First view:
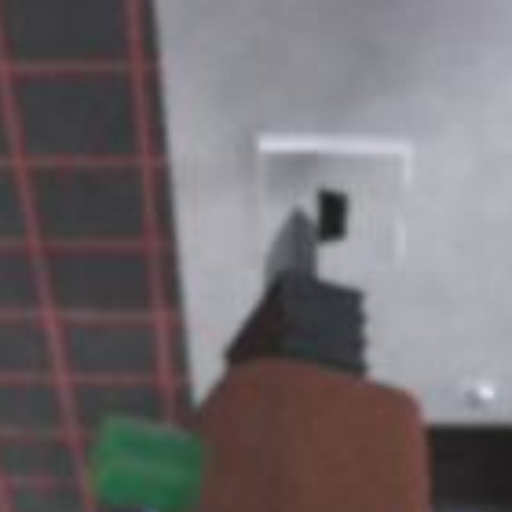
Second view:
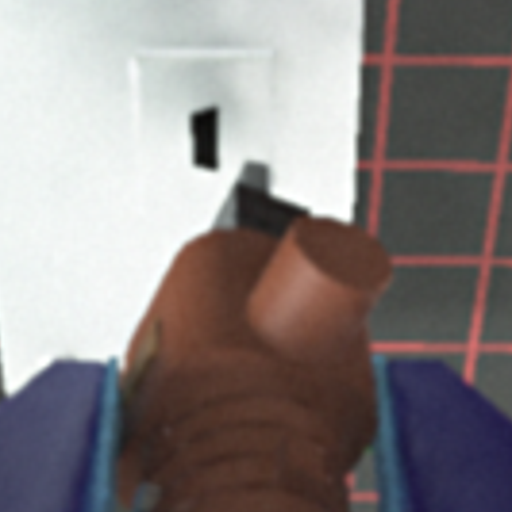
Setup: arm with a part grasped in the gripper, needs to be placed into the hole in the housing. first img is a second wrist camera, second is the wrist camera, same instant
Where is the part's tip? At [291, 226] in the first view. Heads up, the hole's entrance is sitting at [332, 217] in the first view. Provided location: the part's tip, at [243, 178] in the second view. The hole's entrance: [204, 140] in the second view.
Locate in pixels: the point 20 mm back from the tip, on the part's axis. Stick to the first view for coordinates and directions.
[291, 442]

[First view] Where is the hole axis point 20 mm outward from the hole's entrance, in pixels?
[334, 424]

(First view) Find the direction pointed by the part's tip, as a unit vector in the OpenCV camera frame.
[0.00, -0.84, 0.54]

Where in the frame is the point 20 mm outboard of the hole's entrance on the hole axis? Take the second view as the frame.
[201, 290]

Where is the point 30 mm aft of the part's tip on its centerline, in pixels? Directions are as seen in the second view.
[243, 429]

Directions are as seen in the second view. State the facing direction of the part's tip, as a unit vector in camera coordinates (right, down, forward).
[0.00, -0.62, 0.78]

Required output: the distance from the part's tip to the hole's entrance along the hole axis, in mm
2.8 mm

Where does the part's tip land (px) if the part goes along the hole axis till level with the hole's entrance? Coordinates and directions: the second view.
[243, 159]

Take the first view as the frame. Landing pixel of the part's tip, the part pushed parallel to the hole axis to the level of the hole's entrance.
[291, 200]

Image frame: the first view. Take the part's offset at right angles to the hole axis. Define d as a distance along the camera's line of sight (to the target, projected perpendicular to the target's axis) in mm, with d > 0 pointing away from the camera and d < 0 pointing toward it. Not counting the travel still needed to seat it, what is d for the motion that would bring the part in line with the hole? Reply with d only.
2.1

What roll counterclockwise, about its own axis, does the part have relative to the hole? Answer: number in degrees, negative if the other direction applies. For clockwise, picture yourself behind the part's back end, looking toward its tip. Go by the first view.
-24

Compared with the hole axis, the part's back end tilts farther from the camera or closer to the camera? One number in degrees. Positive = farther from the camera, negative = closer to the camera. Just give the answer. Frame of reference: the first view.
0
